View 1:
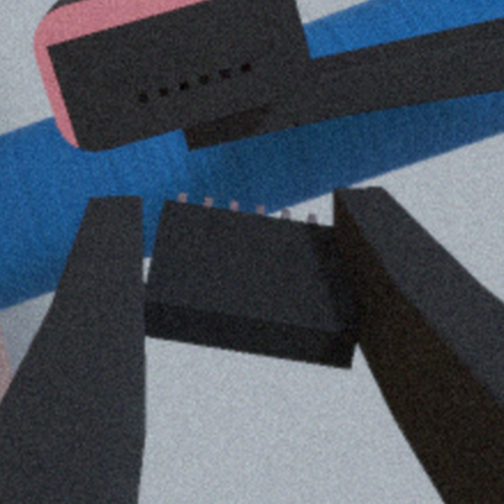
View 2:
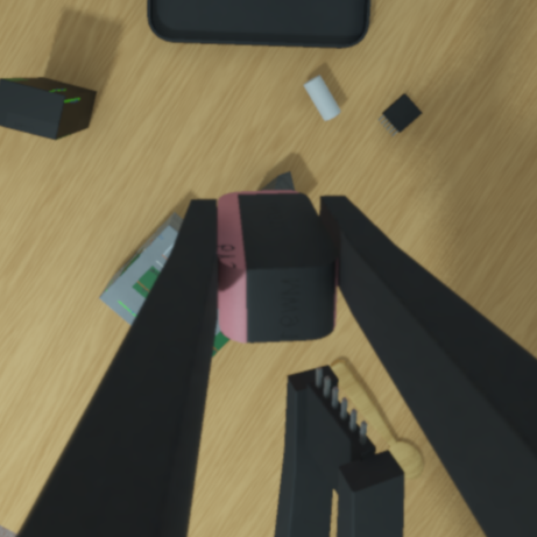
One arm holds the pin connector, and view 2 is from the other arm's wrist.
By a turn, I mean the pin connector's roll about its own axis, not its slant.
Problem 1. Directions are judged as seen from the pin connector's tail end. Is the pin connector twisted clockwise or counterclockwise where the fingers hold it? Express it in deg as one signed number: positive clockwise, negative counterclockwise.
9.1
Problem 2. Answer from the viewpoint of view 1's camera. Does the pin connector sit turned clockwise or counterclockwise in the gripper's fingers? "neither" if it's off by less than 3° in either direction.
Clockwise
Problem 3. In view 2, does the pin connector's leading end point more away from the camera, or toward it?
Toward
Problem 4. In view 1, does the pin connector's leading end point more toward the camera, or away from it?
Away
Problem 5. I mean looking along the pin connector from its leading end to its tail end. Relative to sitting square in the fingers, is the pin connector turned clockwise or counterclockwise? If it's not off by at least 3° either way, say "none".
Counterclockwise
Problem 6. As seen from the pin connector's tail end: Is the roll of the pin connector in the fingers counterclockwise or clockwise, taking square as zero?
Clockwise
